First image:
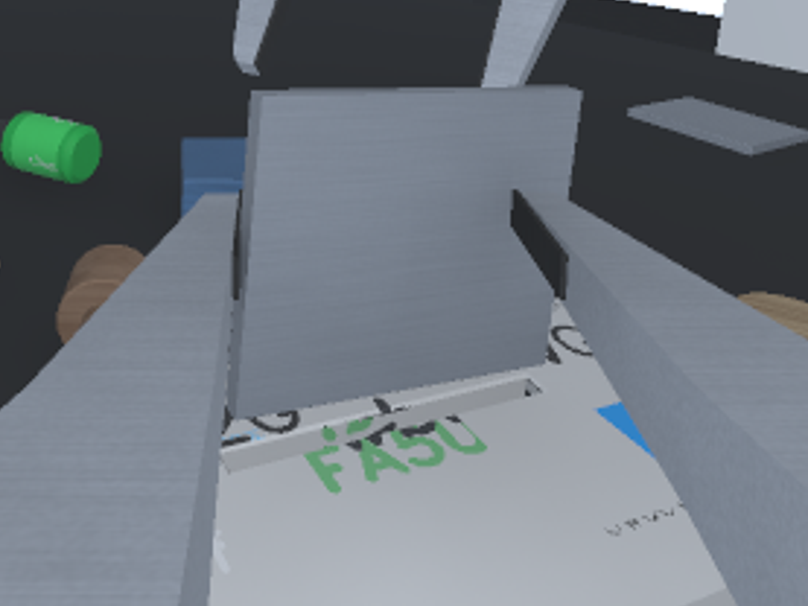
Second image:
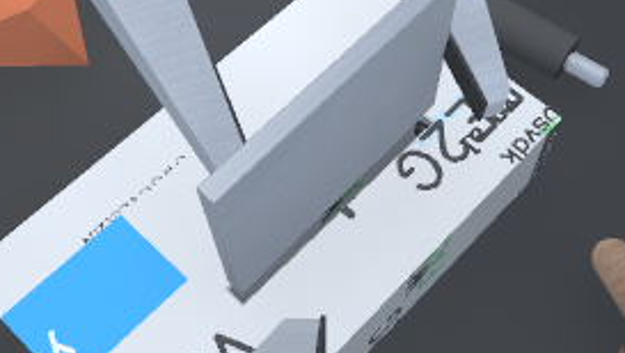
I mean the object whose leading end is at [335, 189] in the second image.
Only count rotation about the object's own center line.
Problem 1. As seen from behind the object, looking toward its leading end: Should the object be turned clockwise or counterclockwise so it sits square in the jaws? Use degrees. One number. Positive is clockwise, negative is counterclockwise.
24.9
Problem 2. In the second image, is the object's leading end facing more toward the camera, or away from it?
Away
